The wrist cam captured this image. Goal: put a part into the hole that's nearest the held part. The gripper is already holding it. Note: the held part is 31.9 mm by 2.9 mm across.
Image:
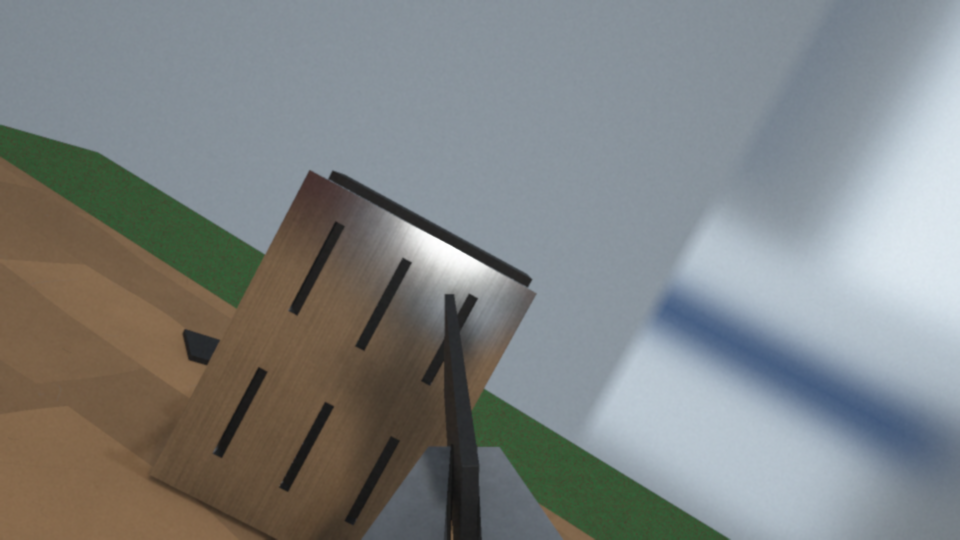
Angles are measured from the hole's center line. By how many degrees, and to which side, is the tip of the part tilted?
4° to the left

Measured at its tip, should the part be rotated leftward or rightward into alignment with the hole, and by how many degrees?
Rightward, 4°

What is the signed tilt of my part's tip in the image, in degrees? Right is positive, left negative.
-4°

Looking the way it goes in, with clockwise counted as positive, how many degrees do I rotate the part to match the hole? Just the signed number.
+28

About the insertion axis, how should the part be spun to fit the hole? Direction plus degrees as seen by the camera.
CW 28°

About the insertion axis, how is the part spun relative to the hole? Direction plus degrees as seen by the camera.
CCW 28°

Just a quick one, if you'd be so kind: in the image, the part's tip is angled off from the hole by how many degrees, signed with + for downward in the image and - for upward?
-10°

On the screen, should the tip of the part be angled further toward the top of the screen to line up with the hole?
No

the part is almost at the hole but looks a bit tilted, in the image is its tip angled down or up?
its tip is angled up.
